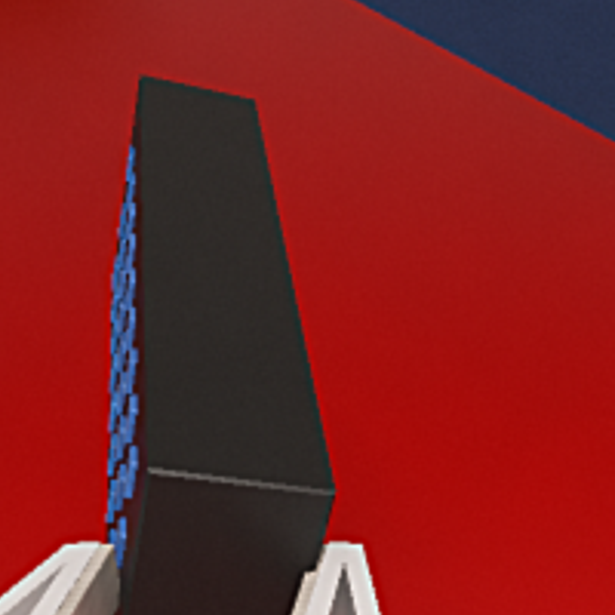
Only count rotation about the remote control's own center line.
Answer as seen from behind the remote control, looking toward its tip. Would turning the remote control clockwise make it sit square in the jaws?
no

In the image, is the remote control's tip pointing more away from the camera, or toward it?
away

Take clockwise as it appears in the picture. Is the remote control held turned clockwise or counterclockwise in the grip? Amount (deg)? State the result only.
clockwise, 17°

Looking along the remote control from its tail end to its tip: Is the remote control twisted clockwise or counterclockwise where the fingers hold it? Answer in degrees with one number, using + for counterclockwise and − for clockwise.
-17
